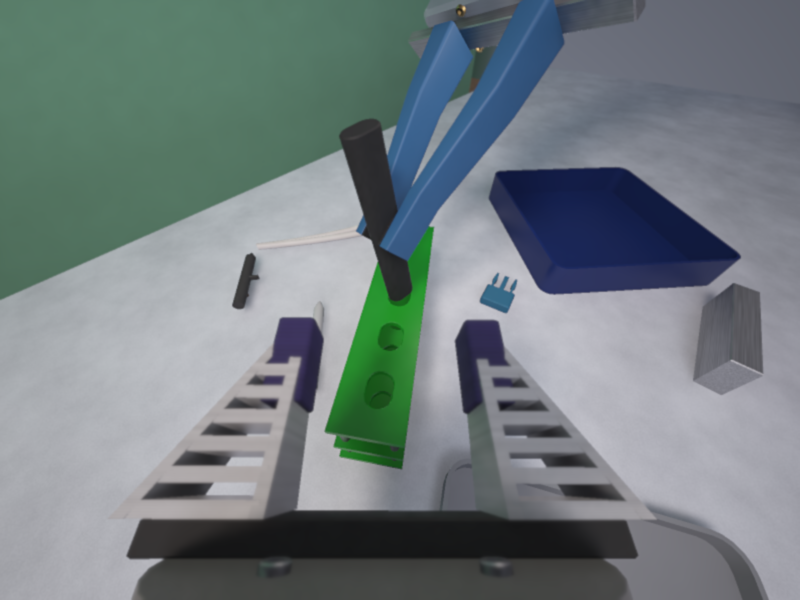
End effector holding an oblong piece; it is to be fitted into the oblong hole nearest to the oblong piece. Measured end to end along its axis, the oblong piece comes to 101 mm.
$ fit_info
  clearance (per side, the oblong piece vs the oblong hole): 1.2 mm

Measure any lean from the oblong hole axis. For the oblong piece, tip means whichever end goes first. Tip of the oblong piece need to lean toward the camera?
Yes

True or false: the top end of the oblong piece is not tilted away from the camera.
True

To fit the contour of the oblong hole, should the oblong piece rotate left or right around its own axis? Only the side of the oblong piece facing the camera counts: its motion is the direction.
right

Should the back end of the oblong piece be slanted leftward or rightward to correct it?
It should be slanted rightward.

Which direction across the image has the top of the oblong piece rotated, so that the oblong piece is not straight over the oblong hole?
Left

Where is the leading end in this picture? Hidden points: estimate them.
(400, 292)

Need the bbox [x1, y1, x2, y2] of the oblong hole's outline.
[388, 283, 410, 305]

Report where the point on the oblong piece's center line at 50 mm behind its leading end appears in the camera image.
(385, 232)

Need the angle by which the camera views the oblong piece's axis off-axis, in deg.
40°

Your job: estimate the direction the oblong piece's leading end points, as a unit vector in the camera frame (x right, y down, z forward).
[0.17, 0.61, 0.78]

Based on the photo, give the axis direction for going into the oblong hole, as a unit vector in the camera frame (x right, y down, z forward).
[-0.01, 0.66, 0.75]

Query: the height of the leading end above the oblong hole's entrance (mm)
3.9 mm

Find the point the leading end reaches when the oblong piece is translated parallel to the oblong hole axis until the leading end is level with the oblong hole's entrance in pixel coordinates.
(400, 296)

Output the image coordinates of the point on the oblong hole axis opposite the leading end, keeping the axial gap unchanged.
(399, 290)
